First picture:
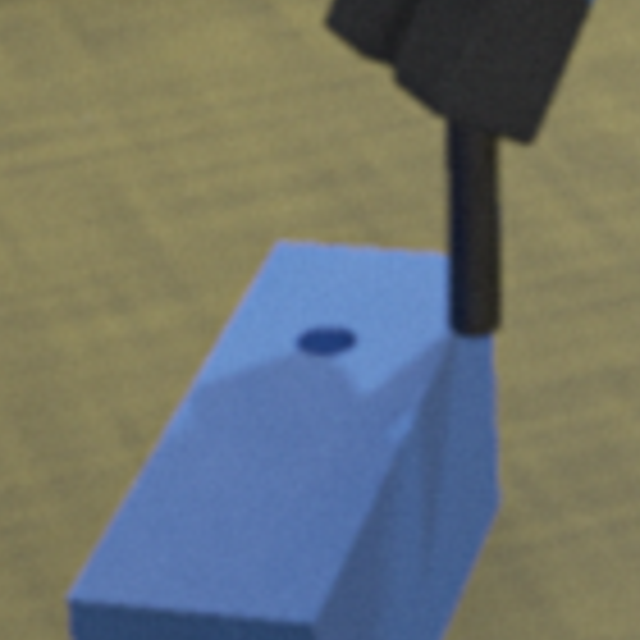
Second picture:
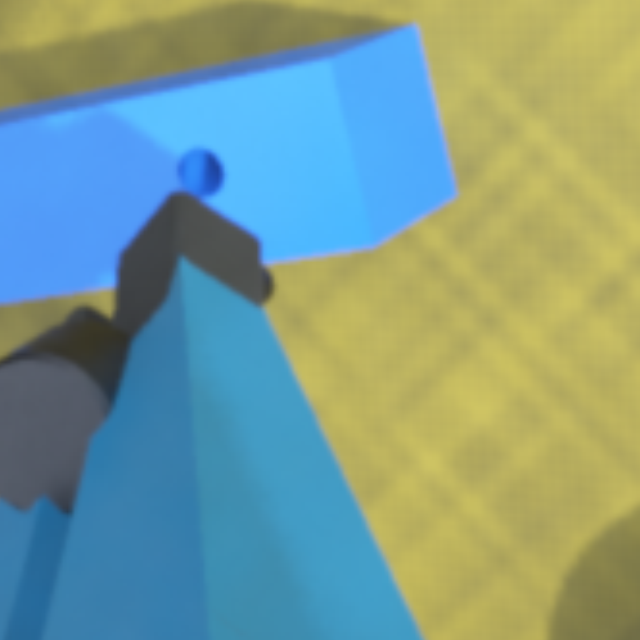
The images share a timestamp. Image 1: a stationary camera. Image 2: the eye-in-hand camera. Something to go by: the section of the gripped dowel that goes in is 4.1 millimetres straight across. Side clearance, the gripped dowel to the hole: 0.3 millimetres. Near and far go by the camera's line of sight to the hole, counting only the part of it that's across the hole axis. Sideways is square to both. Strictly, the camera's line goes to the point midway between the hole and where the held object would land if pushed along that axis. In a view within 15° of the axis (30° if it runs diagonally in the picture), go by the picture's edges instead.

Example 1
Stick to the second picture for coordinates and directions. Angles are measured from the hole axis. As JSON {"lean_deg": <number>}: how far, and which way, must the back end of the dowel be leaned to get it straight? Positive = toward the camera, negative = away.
{"lean_deg": -5}
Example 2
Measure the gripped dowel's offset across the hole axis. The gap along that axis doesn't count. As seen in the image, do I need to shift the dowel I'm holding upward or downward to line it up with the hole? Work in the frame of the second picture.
upward
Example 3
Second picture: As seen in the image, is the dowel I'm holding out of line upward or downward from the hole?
downward
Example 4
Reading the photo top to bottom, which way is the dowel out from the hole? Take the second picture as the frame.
Toward the bottom
